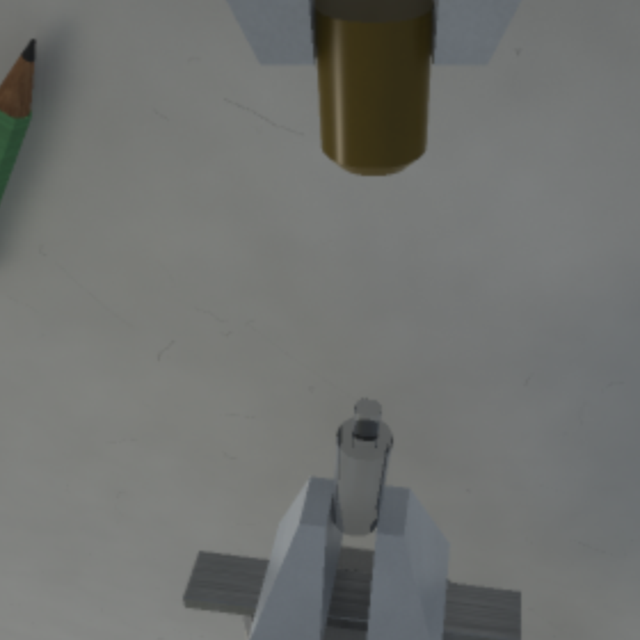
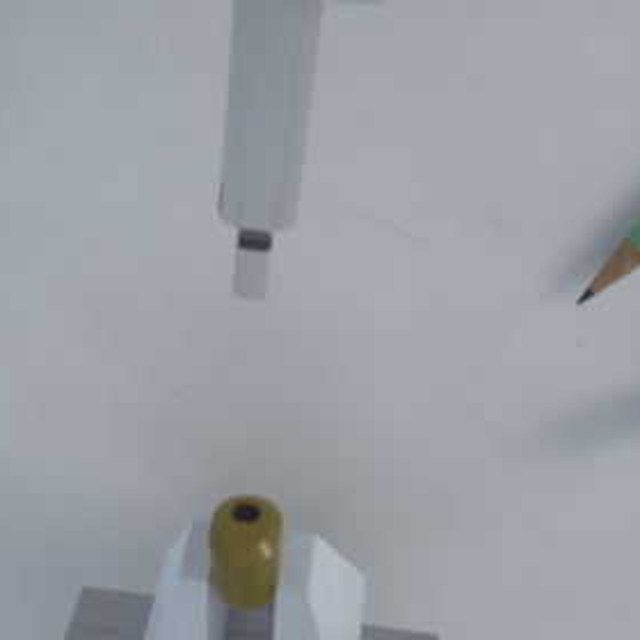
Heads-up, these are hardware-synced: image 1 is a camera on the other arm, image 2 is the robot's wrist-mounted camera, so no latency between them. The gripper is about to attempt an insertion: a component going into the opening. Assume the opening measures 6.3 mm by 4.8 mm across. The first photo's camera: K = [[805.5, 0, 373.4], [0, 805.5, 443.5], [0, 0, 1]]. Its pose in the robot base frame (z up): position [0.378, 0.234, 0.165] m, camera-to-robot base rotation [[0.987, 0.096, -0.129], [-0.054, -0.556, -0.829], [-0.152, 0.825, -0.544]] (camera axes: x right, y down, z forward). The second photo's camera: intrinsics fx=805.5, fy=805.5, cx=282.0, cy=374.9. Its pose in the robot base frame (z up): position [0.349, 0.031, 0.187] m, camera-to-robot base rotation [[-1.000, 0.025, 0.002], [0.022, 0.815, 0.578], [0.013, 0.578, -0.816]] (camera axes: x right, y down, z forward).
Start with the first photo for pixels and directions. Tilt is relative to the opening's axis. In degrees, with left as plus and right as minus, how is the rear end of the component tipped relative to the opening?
+4°

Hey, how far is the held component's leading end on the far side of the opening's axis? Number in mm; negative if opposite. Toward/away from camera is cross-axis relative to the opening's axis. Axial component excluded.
+4.3

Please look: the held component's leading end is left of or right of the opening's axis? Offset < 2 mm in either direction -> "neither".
neither

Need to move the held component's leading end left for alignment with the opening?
no

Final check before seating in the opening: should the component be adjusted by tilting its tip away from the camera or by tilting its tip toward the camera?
It should be adjusted by tilting its tip 16° away from the camera.

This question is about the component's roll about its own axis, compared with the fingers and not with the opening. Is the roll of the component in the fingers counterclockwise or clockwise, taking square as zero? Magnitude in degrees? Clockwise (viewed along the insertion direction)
4 degrees clockwise

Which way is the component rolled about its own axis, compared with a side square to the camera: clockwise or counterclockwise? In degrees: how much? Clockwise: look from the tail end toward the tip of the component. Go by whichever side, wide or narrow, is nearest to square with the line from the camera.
Unclear from this view: probably between 15 degrees clockwise and 16 degrees counterclockwise. I'd look again from closer, or from another side.

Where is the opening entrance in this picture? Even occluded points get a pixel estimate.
[375, 148]

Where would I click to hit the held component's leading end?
[368, 407]

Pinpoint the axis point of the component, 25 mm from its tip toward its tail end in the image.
[362, 461]

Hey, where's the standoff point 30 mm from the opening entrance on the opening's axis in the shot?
[375, 308]

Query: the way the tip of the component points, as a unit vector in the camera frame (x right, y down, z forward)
[0.06, -0.47, -0.88]

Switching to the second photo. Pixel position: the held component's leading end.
[249, 294]

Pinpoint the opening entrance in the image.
[246, 513]

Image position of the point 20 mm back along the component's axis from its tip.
[260, 179]

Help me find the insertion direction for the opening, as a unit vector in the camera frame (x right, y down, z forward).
[-0.01, 0.70, 0.72]

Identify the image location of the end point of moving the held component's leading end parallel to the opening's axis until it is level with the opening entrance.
[255, 497]

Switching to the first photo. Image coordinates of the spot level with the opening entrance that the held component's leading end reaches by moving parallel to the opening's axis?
[366, 135]
